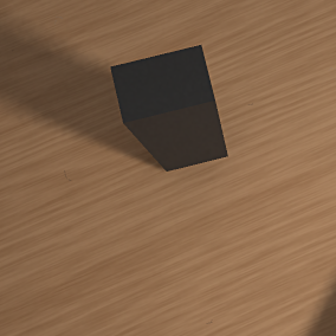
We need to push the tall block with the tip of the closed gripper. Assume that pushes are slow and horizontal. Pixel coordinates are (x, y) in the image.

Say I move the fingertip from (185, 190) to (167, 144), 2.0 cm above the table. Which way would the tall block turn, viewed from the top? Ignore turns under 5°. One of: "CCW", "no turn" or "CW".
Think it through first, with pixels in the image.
In the image, it goes mostly up.
The center of mass is at (180, 120). Projected to the push's height, it's at (187, 135).
The push's line passes left of the center of mass.
Pushing up, left of the center of mass, turns it clockwise.
Answer: CW
